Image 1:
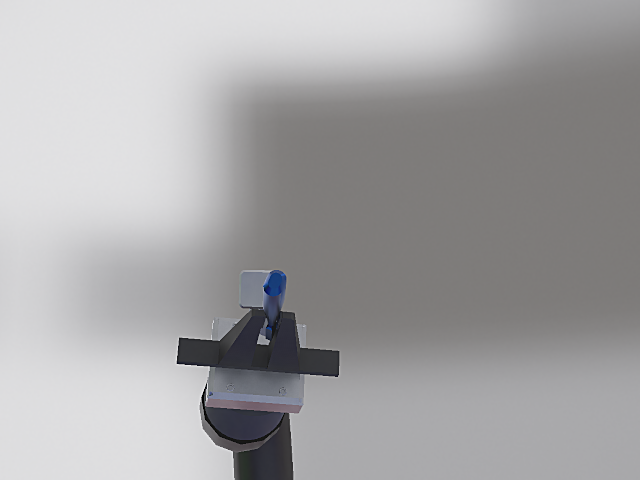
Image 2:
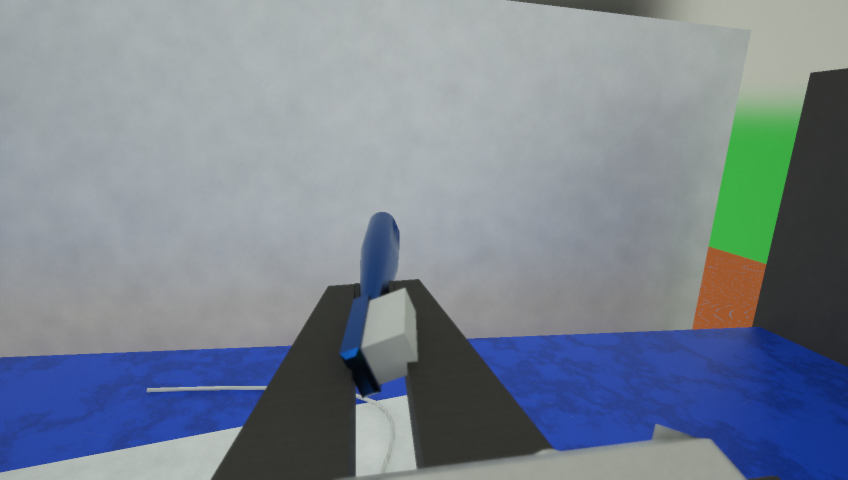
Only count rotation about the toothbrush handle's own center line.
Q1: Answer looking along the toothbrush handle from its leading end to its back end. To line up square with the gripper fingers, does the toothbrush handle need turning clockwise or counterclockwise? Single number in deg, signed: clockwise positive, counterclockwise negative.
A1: -20
